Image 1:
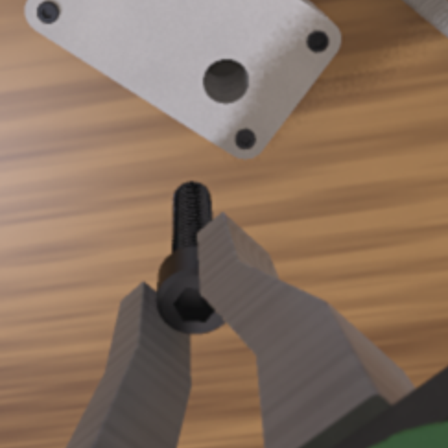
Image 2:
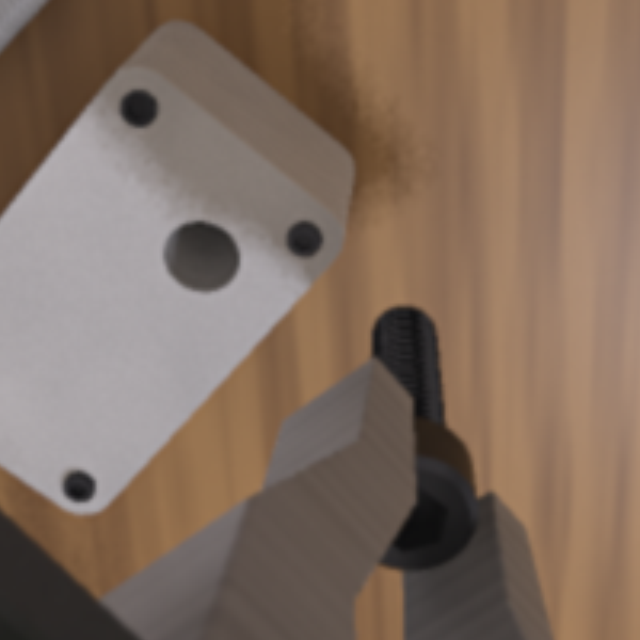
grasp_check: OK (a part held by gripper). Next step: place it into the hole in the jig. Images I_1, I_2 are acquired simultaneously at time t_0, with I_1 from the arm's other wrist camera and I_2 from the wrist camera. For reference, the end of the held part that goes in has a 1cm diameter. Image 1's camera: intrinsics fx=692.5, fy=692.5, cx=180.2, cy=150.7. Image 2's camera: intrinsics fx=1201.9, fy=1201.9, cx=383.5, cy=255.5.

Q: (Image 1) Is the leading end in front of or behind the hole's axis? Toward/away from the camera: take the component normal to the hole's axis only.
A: Behind

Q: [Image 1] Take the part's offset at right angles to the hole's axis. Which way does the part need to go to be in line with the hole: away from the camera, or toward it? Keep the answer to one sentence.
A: It needs to go toward the camera.

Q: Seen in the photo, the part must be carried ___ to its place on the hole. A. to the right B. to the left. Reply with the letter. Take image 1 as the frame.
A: A

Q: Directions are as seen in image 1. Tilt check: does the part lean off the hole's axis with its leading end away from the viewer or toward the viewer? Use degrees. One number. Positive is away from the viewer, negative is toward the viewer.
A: -1.7
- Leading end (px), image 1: [192, 197]
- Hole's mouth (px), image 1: [226, 81]
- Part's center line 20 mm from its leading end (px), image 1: [193, 235]
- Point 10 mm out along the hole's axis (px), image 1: [228, 92]
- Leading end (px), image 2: [404, 333]
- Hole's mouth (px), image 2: [201, 257]
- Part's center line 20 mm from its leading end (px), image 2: [406, 400]
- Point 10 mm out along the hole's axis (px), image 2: [189, 285]
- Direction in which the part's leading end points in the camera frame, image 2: [0.00, -0.38, 0.92]
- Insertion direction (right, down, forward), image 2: [0.03, -0.39, 0.92]
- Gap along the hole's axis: 0.3 mm
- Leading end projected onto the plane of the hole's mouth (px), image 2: [404, 332]
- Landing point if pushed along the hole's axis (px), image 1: [192, 197]
